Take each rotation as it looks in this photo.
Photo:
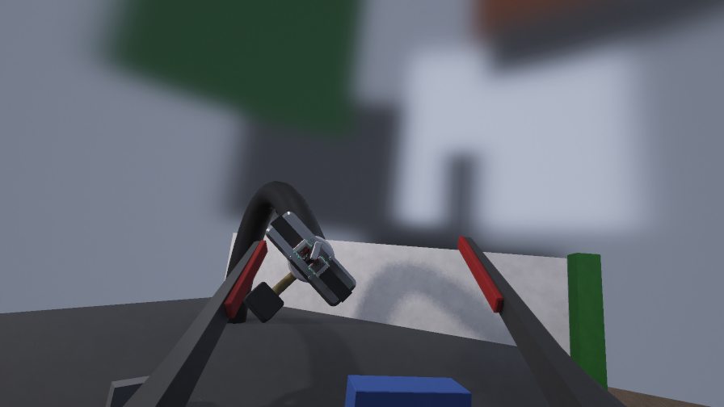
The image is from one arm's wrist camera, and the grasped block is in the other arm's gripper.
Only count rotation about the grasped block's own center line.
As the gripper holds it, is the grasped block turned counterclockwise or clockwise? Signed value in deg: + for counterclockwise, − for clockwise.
29.4
